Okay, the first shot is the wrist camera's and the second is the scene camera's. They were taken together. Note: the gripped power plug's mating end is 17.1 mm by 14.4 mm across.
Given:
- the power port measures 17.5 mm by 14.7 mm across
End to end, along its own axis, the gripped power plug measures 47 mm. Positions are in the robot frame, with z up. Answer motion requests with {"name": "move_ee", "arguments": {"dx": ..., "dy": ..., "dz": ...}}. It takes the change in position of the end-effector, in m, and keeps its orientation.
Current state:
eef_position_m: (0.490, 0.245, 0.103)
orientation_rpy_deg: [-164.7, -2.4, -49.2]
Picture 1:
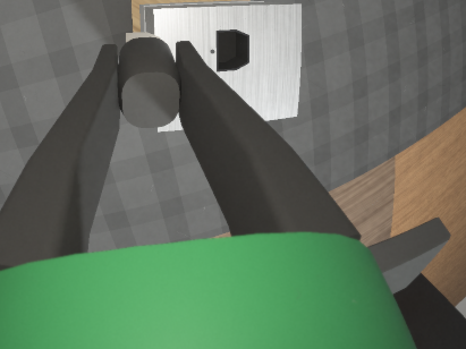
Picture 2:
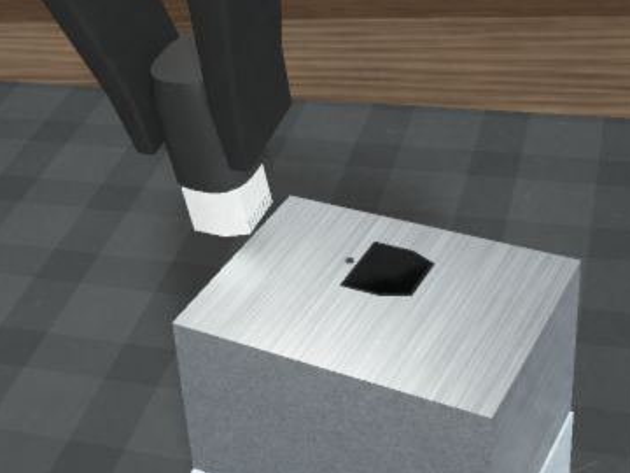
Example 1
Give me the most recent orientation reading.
[-164.7, -2.4, -49.2]
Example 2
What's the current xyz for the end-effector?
(0.490, 0.245, 0.103)
